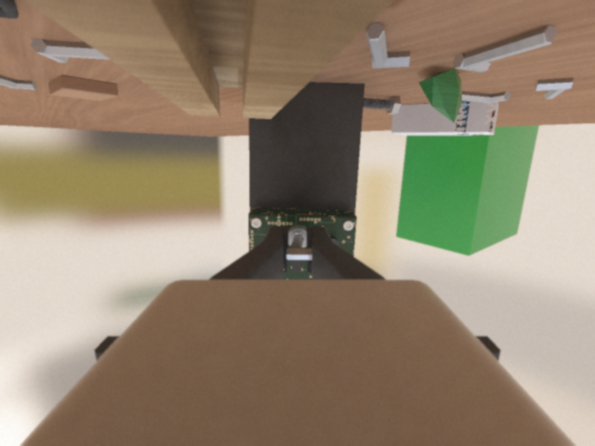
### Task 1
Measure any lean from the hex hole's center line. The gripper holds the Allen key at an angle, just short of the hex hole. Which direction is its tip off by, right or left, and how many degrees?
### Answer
Right, 3.2 degrees
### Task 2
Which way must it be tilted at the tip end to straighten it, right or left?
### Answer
left
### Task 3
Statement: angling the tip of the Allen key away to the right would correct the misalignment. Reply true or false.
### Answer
false
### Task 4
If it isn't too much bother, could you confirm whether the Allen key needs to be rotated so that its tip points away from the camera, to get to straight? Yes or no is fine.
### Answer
No
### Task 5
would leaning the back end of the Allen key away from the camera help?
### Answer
yes
